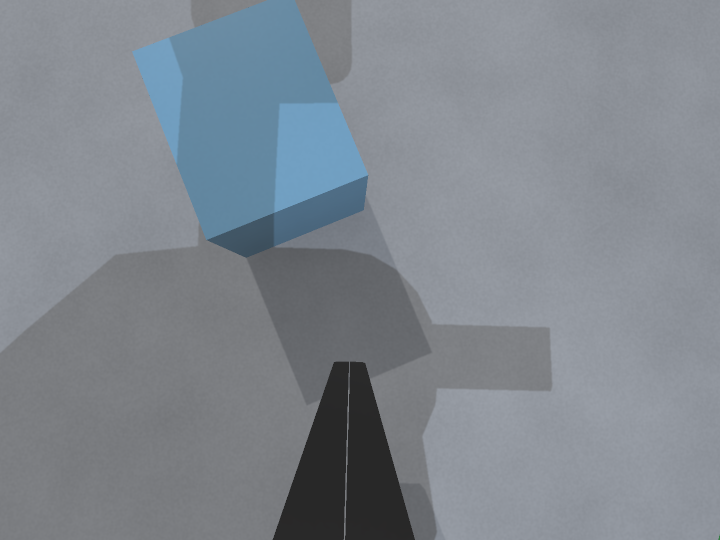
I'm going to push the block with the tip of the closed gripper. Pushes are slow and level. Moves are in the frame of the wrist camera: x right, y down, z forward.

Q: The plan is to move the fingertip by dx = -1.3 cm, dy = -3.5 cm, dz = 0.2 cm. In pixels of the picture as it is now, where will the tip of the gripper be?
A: (277, 177)

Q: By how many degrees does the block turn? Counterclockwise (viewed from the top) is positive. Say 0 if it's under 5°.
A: 0
